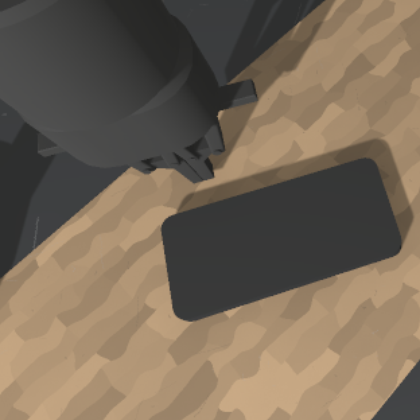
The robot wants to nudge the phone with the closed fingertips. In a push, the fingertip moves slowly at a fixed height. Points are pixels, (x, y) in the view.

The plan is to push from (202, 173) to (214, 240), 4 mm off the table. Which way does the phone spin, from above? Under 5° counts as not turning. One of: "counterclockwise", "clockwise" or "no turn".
counterclockwise
